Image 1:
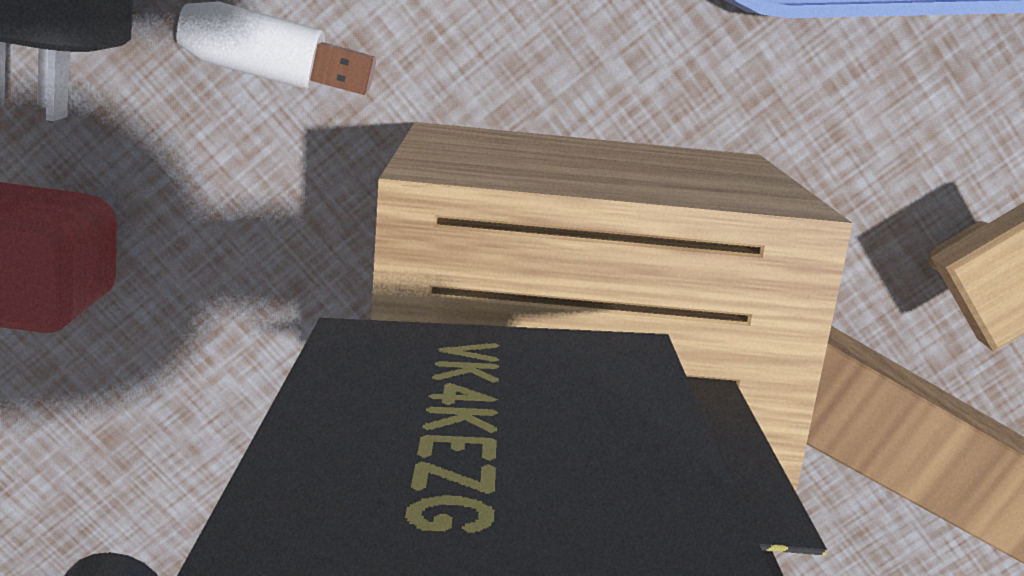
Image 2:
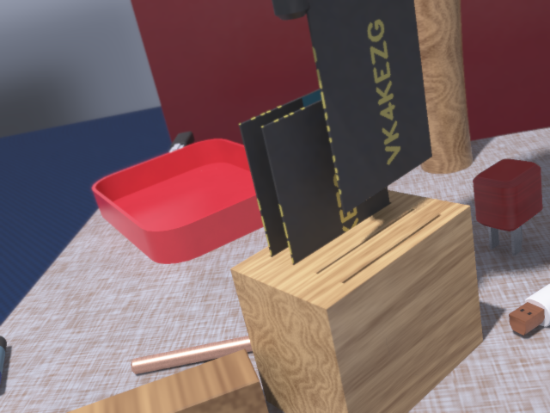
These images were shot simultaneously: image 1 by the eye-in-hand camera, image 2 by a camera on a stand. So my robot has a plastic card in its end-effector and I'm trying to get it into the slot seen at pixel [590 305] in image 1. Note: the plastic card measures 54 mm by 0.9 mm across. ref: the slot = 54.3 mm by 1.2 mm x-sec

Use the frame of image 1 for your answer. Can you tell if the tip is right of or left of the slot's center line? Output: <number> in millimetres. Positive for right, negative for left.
-15.9

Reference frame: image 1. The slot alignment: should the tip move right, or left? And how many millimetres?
right, 15.9 mm

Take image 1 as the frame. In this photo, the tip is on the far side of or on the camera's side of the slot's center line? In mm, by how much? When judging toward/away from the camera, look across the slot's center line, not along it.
camera's side, 3.1 mm

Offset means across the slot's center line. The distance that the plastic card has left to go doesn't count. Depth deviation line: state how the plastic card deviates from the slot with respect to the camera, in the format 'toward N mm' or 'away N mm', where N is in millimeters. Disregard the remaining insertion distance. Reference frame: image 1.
toward 3.1 mm

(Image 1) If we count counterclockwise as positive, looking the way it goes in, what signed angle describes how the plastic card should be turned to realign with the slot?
-2.6°

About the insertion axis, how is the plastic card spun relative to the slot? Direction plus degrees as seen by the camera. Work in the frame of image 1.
CCW 2.6°

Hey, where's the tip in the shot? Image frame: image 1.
(494,328)

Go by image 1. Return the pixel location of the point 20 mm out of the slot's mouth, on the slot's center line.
(600,348)

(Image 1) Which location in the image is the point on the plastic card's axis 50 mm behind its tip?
(486,492)

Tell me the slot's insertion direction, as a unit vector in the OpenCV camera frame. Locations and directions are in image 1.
[0.00, -0.31, 0.95]

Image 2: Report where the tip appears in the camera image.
(390,183)

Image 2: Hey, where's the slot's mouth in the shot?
(368,238)

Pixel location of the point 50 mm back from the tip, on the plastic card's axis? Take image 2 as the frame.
(370,49)

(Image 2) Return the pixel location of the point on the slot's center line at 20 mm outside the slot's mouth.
(359,188)

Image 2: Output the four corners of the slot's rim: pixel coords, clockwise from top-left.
(317,270), (410,208), (413,209), (320,271)

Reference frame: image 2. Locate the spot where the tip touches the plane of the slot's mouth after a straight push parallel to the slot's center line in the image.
(396,219)

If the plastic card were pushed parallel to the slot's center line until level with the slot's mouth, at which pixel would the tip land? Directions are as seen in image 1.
(495,297)
